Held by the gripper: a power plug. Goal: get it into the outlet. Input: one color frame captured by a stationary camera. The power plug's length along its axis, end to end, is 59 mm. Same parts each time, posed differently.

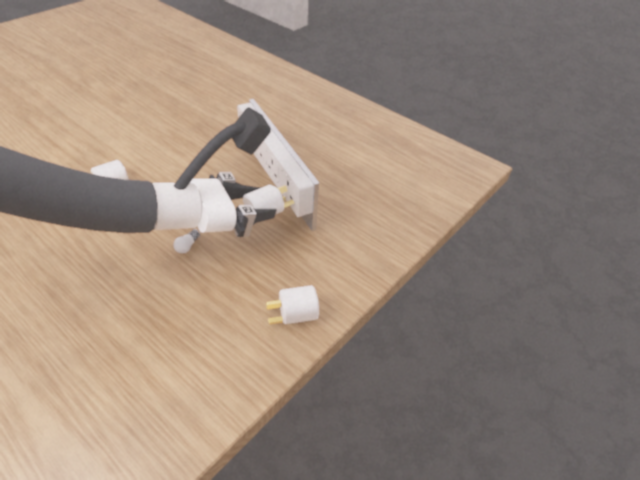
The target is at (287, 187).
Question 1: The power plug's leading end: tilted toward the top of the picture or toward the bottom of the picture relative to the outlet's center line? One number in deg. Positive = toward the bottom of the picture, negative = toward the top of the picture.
-6
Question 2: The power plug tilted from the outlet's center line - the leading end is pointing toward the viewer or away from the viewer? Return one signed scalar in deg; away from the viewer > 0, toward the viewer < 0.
6
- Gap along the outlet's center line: 3.8 mm

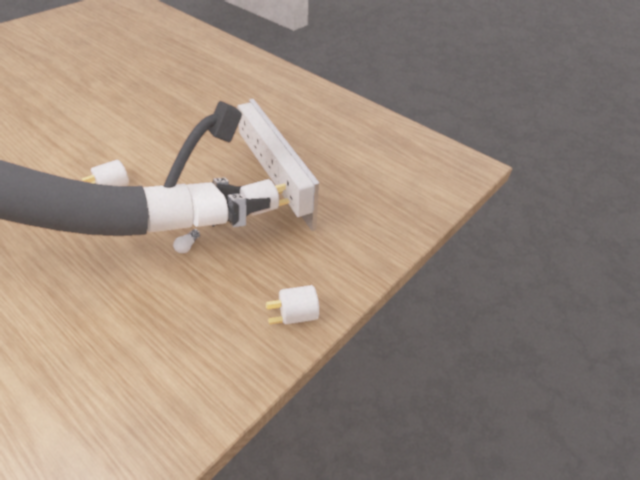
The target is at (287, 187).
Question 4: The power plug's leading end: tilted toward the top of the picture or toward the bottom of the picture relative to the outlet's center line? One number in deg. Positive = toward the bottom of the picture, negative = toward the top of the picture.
0
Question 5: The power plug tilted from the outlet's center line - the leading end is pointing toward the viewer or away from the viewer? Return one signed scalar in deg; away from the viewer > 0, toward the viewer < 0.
0
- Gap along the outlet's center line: 3.6 mm

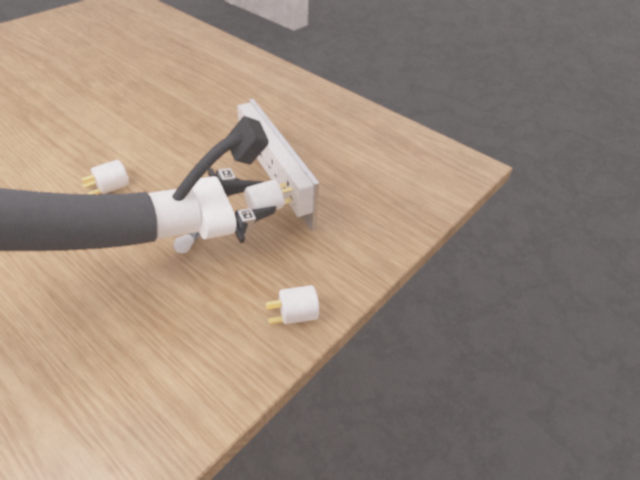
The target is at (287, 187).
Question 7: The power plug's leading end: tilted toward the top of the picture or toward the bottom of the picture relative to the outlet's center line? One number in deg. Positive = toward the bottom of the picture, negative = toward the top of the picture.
-1
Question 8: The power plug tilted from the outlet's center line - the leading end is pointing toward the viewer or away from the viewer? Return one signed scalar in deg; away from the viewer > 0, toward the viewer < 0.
-1
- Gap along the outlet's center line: 1.9 mm

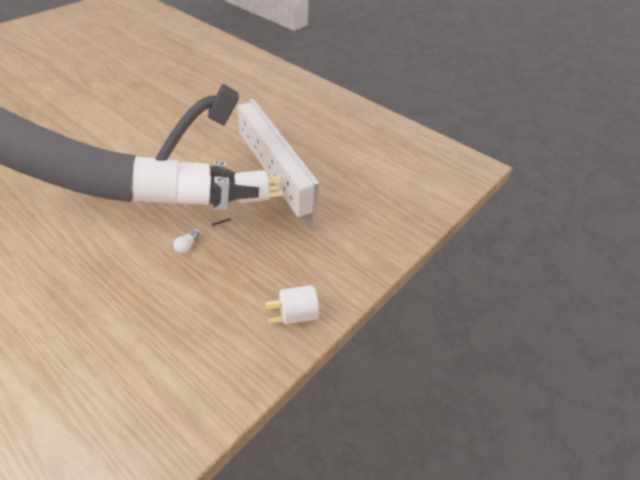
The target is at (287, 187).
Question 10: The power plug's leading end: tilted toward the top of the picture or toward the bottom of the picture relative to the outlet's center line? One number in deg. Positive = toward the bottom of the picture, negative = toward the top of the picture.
10
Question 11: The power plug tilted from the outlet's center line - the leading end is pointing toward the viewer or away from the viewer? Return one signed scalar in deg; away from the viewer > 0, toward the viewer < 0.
-11
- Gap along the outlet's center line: 10.5 mm

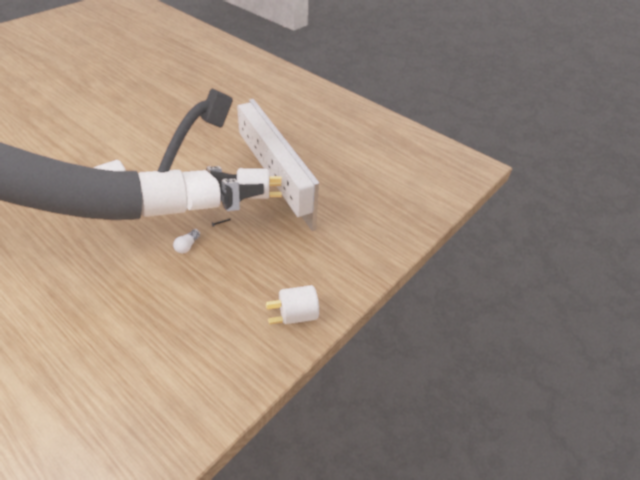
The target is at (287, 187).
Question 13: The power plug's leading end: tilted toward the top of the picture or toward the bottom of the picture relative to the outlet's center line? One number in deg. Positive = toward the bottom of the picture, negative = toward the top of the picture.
16
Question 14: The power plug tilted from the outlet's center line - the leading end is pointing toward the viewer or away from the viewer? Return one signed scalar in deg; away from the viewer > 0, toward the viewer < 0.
-16
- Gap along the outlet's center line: 5.4 mm

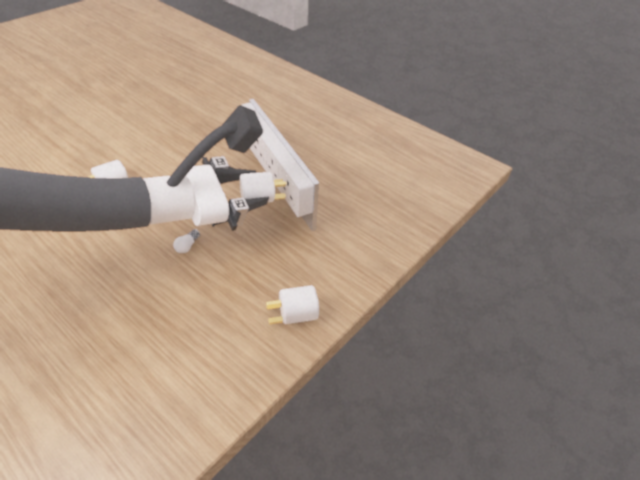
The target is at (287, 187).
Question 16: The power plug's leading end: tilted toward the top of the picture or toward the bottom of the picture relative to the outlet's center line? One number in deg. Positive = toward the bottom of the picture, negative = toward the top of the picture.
11
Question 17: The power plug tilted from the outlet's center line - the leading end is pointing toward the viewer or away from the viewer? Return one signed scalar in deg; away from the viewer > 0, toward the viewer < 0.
-8
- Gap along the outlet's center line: 4.2 mm

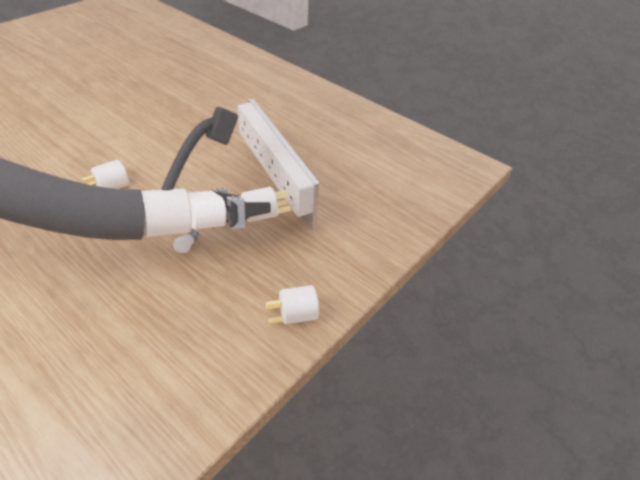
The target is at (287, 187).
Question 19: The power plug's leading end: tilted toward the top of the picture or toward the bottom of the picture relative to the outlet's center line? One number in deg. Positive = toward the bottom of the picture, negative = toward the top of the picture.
4
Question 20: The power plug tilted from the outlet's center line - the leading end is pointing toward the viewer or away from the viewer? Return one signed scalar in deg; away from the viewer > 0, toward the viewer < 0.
-9
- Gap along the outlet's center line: 9.5 mm

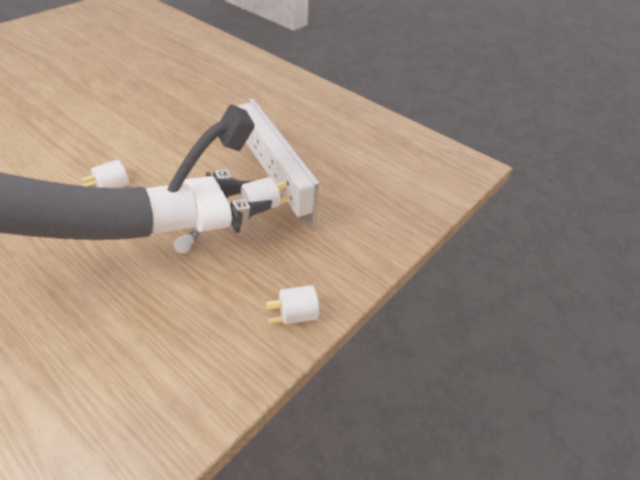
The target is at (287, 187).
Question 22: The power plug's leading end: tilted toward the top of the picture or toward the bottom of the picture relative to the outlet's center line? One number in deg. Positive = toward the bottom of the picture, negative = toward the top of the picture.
0
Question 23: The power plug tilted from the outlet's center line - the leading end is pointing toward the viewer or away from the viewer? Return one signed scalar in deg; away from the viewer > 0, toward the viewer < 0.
0
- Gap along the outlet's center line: 1.8 mm
